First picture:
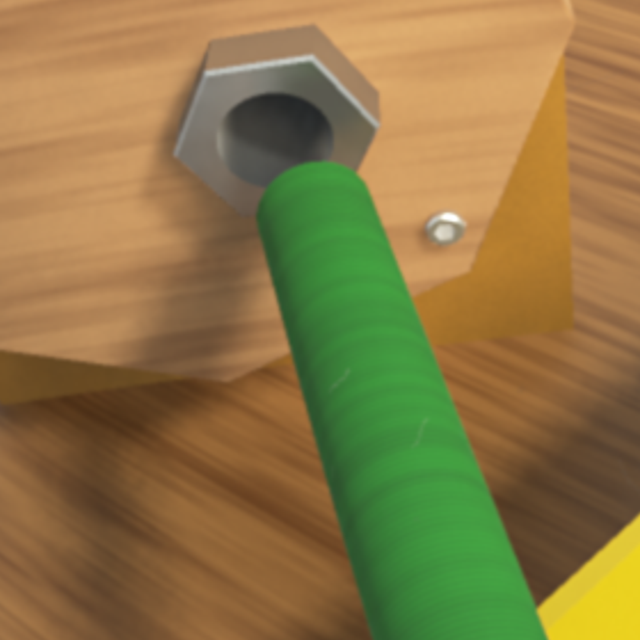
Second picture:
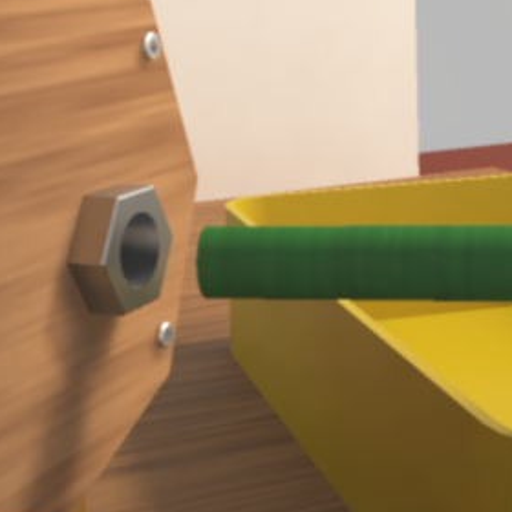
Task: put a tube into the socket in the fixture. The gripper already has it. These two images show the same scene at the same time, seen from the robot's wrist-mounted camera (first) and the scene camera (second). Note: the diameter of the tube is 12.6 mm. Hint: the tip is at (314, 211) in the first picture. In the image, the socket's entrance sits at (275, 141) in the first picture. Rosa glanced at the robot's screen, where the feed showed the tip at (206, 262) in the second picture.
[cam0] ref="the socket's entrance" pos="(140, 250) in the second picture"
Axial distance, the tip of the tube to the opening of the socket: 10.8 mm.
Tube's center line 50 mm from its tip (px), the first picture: (434, 569)
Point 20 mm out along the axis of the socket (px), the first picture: (267, 254)
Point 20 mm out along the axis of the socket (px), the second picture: (242, 257)
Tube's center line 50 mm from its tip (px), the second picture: (498, 263)
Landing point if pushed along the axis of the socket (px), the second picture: (153, 258)
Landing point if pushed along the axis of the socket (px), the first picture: (316, 153)

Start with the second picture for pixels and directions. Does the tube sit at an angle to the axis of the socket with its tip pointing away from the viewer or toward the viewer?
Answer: Toward

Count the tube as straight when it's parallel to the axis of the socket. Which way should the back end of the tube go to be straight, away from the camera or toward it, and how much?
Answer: Toward the camera, 11 degrees.

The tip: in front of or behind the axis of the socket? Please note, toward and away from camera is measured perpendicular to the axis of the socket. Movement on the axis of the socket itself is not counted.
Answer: Behind

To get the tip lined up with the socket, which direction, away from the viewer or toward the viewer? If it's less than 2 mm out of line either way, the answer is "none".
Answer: Toward

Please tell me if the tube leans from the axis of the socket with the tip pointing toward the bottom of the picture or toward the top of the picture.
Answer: Down

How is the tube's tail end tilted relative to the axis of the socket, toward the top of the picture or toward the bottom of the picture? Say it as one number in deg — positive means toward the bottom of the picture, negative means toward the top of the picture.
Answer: -4
